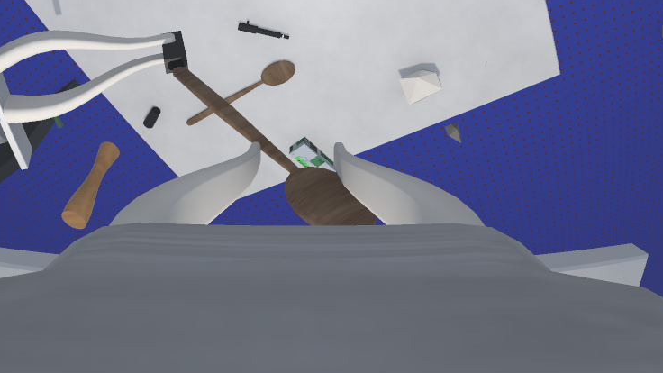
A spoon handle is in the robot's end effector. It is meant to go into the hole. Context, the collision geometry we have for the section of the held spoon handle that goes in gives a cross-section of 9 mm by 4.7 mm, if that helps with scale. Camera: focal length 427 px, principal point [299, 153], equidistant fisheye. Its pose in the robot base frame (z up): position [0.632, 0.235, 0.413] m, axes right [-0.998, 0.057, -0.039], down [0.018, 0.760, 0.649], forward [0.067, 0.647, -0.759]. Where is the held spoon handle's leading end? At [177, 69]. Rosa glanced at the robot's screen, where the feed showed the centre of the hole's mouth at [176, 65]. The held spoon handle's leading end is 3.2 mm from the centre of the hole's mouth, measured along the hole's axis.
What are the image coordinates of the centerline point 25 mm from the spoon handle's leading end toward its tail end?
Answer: [195, 85]

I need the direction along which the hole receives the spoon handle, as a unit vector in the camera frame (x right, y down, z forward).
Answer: [-0.32, -0.60, 0.73]

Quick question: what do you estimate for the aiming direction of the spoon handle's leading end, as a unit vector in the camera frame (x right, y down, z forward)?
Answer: [-0.62, -0.49, 0.62]

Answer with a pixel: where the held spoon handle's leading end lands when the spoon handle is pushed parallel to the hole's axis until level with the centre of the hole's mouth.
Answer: [176, 67]

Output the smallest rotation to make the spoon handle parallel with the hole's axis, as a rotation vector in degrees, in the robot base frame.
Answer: [1, 19, 0]

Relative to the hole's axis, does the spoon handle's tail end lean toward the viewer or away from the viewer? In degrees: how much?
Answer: 0°

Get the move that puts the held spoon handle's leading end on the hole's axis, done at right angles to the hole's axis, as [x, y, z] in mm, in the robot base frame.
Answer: [0.0, -1.6, 0.0]

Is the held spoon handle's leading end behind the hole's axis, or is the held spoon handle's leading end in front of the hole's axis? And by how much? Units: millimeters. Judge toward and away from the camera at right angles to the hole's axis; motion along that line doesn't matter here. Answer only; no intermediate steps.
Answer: 2 mm behind

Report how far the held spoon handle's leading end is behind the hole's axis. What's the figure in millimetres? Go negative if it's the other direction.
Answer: +2

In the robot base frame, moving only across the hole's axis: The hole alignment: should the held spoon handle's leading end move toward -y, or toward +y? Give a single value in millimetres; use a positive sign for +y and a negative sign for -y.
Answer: -2
